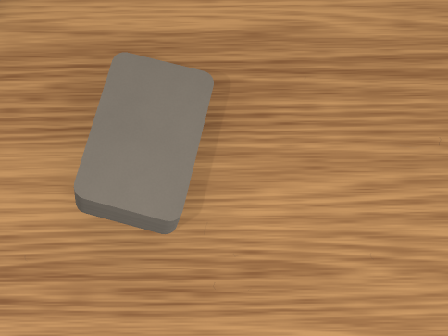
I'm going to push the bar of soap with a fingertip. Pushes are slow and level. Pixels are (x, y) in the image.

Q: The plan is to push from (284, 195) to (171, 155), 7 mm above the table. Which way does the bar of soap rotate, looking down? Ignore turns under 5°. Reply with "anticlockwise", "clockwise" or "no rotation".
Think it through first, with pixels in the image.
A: In the image, it goes mostly left.
The center of mass is at (144, 141). Projected to the push's height, it's at (143, 145).
The push's line passes through the center of mass.
Pushing left, through the center of mass, slides it with almost no turn.
Answer: no rotation
